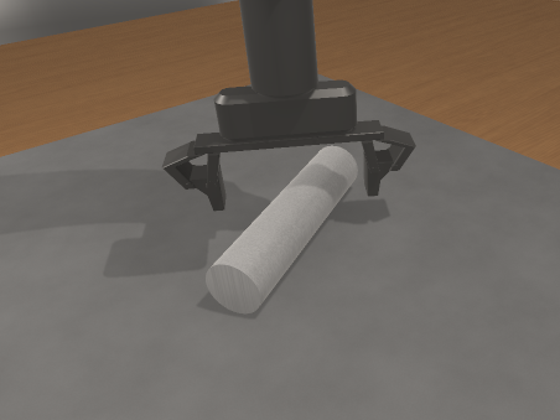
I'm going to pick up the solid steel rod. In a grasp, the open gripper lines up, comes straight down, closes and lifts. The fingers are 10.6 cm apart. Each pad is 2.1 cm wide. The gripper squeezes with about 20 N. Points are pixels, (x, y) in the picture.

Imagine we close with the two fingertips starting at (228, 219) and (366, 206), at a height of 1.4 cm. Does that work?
No
